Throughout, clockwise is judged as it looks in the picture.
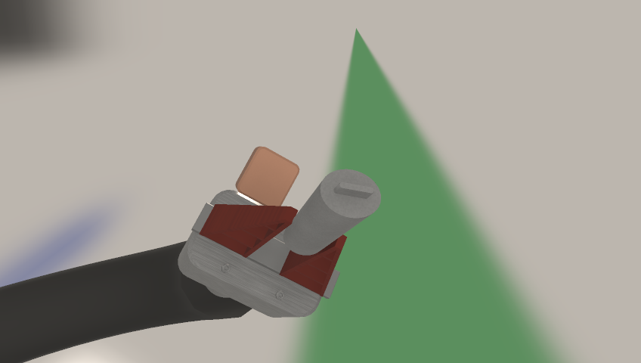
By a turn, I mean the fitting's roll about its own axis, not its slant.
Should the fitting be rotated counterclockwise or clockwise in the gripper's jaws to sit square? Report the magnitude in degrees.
Clockwise, 18°
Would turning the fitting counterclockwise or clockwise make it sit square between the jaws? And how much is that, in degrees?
Clockwise, 18°
